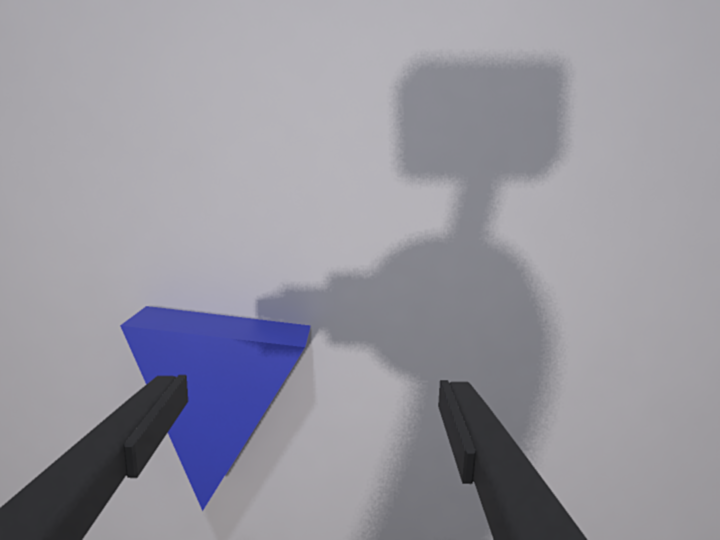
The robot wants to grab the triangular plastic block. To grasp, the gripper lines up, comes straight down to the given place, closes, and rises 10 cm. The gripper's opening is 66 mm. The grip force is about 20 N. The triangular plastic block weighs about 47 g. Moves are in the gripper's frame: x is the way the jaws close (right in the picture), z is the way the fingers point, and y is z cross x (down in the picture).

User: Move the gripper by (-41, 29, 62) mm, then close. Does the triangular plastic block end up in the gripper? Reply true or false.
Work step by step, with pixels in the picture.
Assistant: Open fingertips: (140, 377) and (305, 380)
Their height above the table: 4 mm
Way in: clear.
The fingers overlap it by 18 mm from their tips.
Width at the pads: 45 mm
Once gripped, the pads press on it about 25° from head-on.
Weight: about 47 g
Center of mass: (217, 384), 2 mm horizontally from the middle of where it's gripped
The pads can hold that.
Answer: true

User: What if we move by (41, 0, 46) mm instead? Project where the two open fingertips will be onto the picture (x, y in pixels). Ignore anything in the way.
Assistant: (347, 328) and (532, 332)

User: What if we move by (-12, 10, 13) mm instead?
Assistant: (165, 395) and (389, 399)

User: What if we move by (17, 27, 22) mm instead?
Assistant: (268, 432) and (474, 436)

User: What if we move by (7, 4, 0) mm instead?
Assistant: (217, 403) and (465, 408)

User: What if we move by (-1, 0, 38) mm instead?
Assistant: (222, 334) and (417, 338)

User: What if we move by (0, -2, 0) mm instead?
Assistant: (187, 379) and (439, 384)

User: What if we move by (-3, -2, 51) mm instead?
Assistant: (226, 316) and (407, 319)

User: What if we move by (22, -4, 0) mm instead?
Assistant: (271, 374) and (523, 379)
